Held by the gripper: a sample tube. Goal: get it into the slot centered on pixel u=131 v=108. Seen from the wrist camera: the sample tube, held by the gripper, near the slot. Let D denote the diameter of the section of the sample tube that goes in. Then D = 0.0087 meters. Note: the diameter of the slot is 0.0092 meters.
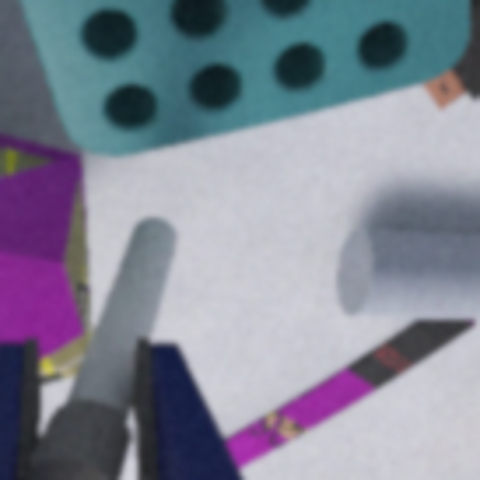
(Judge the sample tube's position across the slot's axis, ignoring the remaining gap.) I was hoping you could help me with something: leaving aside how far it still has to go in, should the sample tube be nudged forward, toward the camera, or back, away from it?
forward
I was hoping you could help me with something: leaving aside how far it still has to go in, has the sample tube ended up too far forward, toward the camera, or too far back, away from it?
back
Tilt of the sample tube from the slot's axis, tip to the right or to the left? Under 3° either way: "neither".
Right
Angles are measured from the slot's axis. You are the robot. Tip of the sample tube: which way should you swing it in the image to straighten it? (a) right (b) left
b
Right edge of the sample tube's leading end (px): (176, 235)
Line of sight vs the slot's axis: 34°
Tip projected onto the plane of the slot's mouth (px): (154, 225)
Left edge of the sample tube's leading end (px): (134, 236)
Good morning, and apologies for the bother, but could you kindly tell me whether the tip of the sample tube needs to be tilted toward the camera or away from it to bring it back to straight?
Toward
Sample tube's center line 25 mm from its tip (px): (134, 300)
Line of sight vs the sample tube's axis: 26°
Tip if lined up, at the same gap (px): (132, 118)
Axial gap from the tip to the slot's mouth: 3.0 mm
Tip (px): (155, 235)
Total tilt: 20°
